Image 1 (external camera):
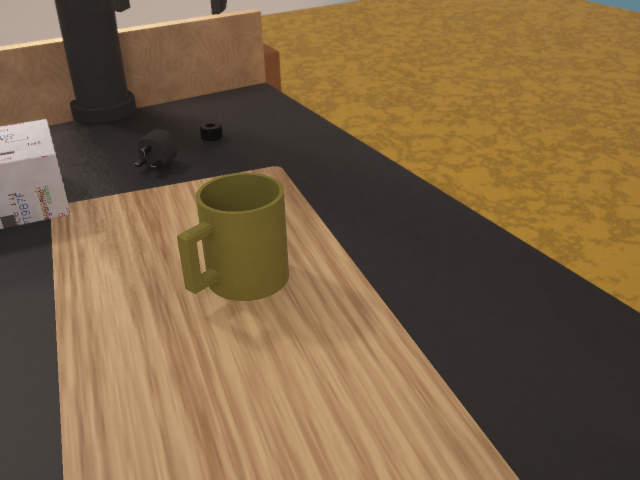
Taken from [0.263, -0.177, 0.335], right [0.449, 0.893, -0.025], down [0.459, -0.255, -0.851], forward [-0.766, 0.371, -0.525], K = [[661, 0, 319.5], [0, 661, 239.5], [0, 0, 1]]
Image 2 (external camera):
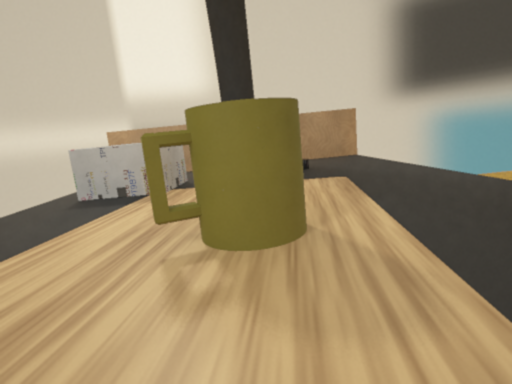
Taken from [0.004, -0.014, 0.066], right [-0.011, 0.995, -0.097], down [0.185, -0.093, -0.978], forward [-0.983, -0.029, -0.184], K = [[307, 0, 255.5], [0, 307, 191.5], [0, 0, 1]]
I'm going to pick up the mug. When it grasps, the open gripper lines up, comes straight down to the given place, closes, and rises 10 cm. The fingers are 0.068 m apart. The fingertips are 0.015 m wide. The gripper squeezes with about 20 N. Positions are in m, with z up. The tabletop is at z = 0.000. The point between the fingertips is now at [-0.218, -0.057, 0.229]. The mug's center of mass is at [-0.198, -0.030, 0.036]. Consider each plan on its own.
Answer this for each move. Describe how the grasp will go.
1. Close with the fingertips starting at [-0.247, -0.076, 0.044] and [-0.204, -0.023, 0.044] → It's held firmly, and lifts cleanly.
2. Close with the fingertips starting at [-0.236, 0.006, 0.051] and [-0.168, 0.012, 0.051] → It slips out as the fingers close.
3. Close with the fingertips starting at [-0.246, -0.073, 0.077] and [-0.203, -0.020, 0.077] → It's held firmly, and lifts cleanly.
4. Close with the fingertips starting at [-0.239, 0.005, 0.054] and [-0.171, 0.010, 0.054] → It slips out as the fingers close.
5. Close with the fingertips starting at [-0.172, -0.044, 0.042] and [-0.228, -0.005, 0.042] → A finger hits the mug on the way in.
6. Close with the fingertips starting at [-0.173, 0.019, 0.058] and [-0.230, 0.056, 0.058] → The fingers miss it, and close on air.
